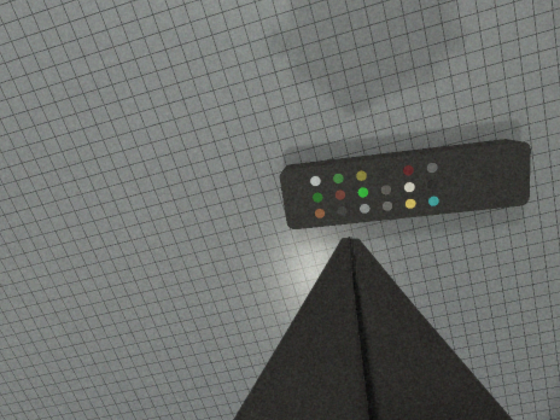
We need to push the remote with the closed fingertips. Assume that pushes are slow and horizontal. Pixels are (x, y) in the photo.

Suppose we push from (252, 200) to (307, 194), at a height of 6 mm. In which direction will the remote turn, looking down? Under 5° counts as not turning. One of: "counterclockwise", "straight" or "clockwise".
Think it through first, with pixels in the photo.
In the photo, it goes mostly right.
The center of mass is at (400, 184).
The push's line passes through the center of mass.
Pushing right, through the center of mass, slides it with almost no turn.
Answer: straight
